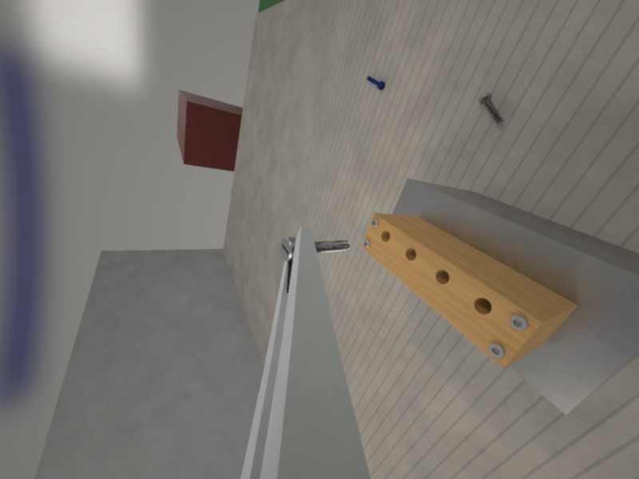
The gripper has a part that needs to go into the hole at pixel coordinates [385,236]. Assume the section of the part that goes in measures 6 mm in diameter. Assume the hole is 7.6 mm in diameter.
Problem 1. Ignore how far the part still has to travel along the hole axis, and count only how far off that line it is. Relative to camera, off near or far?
Near
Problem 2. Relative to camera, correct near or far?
Far
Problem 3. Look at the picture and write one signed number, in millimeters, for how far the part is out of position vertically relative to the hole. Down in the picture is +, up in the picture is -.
+5 mm
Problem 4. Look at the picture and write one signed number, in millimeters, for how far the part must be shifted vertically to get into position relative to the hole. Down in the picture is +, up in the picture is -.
-5 mm
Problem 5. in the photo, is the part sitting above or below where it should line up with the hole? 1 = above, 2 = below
2
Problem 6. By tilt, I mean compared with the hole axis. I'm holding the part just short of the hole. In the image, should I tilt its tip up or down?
Down
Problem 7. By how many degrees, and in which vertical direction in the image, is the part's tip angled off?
2° up
